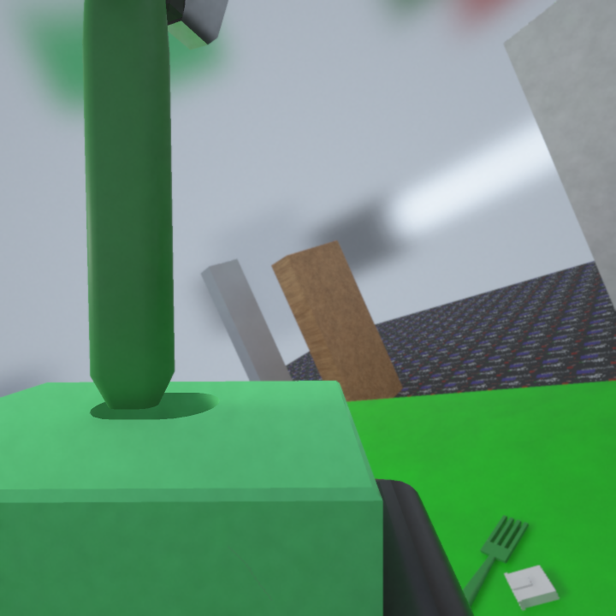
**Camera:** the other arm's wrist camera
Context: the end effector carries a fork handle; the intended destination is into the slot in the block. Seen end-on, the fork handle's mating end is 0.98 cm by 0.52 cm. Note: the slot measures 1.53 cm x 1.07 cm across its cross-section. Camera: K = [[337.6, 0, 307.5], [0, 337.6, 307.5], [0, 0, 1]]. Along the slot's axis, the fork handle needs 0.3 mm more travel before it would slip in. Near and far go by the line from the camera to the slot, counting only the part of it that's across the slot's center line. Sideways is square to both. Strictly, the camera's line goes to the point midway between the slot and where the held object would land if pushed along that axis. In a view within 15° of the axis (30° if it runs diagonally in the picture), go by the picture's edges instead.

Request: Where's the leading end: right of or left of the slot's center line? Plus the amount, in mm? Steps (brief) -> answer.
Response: Leading end at (134, 405), slot at (157, 404)
Gap along the axis ≈ 0.3 mm
Pushed straight in, it lands at (134, 407)
Its miss has a component of 23.8 px left
Scale that way ≈ 8.88 px/mm
Offset = 23.8 / 8.88 = 2.7 mm
So: left, 2.7 mm
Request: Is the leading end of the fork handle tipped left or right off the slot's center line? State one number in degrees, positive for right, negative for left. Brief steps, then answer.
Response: Leading end at (134, 405)
30 mm back along its center line: (129, 160)
If it were straight, that would be at (129, 160)
The difference has a component of 0.4 px right
At about 9.41 px/mm, that's 0.4 / 9.41 = 0.0 mm
Its rear end leans asin(0.0 / 30) = 0° that way
So: 0
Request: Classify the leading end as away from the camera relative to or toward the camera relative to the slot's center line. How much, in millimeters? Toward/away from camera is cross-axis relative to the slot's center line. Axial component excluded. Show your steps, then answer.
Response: Leading end at (134, 405), slot at (157, 404)
Gap along the axis ≈ 0.3 mm
Pushed straight in, it lands at (134, 407)
Its miss has a component of 0.0 px toward the camera
Scale that way ≈ 2.26 px/mm
Offset = 0.0 / 2.26 = 0.0 mm
So: 0.0 mm
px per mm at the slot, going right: 8.6
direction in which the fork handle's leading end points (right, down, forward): [0.00, 1.00, 0.03]
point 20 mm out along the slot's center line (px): (154, 247)
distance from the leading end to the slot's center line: 2.7 mm
